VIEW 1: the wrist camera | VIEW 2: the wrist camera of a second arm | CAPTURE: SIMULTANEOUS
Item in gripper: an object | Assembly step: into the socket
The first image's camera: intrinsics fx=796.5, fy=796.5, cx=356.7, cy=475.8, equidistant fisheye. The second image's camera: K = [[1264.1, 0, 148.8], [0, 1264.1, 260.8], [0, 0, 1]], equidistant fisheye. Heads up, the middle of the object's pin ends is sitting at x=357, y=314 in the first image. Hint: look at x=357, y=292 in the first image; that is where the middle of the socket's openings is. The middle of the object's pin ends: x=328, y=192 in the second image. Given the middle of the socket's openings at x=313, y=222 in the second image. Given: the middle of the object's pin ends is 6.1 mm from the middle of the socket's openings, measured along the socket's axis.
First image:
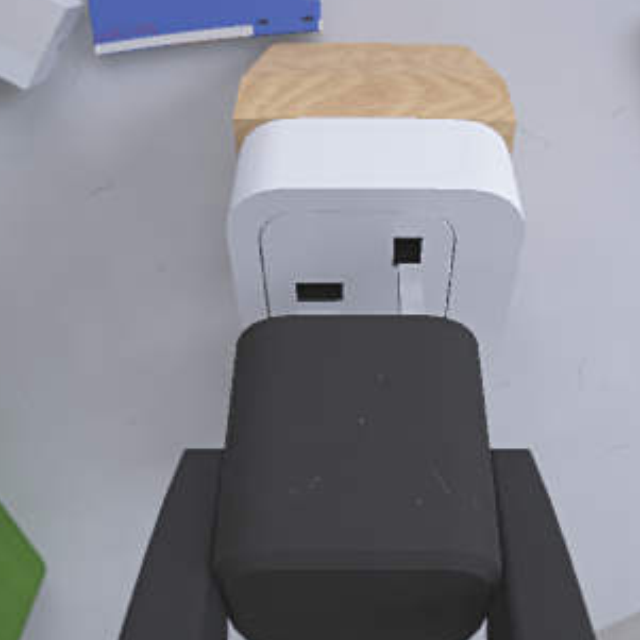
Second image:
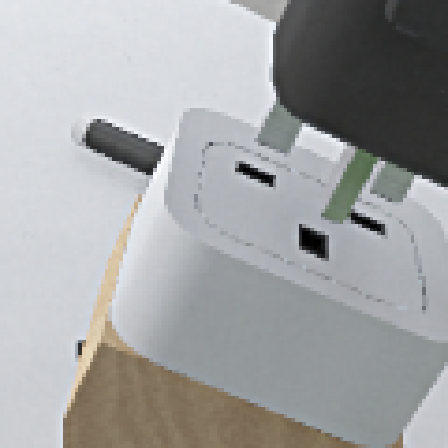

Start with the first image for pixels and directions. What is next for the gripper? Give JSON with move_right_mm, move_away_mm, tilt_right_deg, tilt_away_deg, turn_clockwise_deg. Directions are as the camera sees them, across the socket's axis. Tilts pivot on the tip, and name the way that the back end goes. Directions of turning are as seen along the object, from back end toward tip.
{"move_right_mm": 0.0, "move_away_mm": 0.0, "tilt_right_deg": 0, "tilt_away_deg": 0, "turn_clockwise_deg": 0}
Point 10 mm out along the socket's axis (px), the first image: x=357, y=329
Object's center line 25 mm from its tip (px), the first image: x=357, y=418
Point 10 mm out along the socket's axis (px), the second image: x=339, y=173
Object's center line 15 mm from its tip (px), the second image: x=368, y=118
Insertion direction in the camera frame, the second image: [-0.38, 0.80, 0.47]
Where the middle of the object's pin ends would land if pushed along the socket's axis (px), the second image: x=313, y=222
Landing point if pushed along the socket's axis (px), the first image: x=357, y=291
